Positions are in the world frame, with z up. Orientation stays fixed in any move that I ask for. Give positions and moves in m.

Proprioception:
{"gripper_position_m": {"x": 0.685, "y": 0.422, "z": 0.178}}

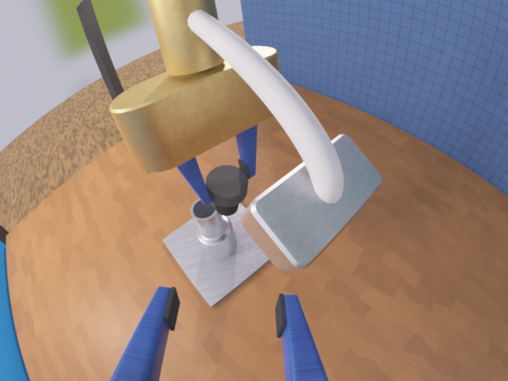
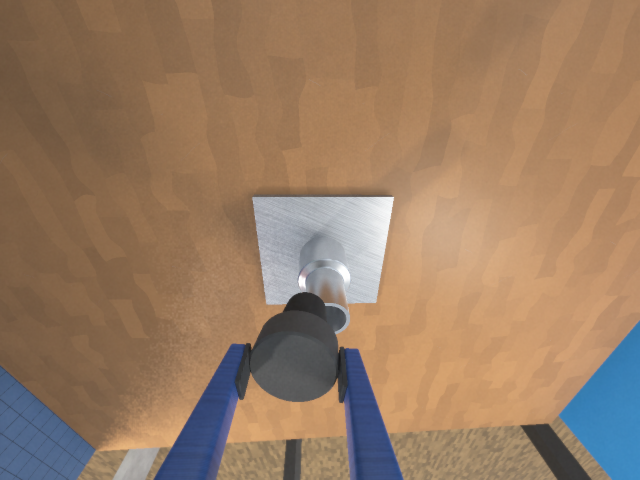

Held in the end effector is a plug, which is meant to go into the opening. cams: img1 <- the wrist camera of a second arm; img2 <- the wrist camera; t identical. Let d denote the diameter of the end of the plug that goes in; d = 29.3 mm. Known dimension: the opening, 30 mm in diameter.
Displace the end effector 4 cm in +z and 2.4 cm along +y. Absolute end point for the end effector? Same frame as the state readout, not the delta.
{"x": 0.685, "y": 0.446, "z": 0.218}
